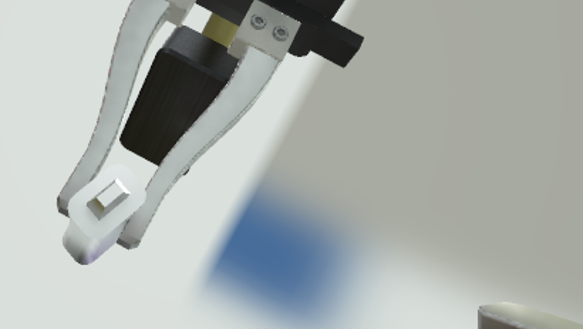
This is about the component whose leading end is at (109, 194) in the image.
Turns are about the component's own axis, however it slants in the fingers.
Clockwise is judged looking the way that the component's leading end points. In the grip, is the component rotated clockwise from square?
No
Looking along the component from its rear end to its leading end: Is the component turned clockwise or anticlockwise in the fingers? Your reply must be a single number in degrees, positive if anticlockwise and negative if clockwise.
+21.0
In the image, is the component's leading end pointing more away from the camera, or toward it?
Toward
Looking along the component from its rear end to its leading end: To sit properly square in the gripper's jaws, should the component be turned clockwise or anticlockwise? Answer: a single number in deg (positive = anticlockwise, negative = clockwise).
-21.0
